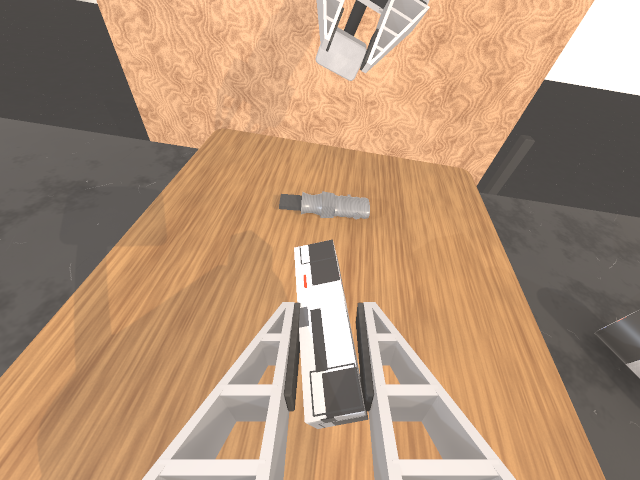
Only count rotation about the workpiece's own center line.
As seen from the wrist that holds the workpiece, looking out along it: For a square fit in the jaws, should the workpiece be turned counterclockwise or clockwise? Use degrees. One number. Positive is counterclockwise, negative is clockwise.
-10
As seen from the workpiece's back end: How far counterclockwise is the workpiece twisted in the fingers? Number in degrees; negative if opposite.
10
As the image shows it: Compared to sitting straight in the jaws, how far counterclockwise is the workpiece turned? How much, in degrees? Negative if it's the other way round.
10
